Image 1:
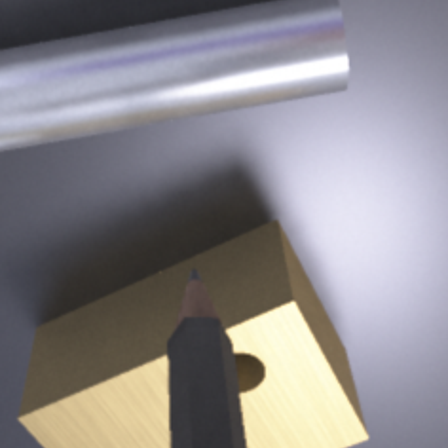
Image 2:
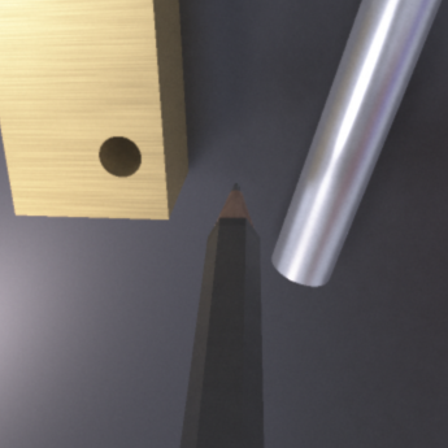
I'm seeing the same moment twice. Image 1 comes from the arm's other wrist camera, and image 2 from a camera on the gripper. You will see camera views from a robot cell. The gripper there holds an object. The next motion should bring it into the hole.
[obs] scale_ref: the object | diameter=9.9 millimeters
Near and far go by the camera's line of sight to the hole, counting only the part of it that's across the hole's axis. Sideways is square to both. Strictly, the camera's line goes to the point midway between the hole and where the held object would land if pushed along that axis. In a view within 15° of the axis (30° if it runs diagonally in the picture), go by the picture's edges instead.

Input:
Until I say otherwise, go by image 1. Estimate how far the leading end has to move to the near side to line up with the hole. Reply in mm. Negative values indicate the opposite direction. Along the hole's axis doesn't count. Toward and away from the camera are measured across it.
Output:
-27.6
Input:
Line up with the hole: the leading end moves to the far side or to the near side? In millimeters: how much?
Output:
Far side, 27.6 mm
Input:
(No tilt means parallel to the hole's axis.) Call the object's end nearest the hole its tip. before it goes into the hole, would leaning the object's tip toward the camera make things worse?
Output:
no
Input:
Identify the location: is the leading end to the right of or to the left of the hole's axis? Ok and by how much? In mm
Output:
Left, 6.9 mm
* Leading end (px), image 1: [194, 271]
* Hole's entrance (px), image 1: [239, 373]
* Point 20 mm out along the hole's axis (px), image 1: [246, 445]
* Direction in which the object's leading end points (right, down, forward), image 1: [-0.08, -0.57, 0.82]
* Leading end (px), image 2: [236, 184]
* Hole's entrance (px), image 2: [120, 156]
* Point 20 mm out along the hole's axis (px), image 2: [94, 192]
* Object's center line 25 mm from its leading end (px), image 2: [233, 246]
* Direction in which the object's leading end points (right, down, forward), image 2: [0.12, -0.39, 0.91]
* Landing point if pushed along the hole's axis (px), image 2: [238, 176]
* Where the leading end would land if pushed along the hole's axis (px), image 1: [193, 256]
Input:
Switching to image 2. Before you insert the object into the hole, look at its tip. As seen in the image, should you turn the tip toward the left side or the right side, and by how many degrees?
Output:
The right side, 4.3 degrees
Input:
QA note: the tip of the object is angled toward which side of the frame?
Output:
Left
